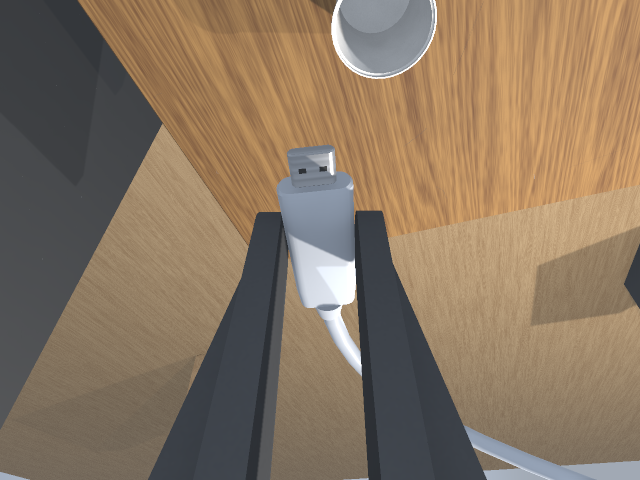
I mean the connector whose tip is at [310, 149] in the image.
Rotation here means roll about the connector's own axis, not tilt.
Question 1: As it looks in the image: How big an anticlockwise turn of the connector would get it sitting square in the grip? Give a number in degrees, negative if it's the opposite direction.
-5
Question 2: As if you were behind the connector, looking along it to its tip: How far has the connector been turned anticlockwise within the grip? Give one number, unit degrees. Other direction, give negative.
-5
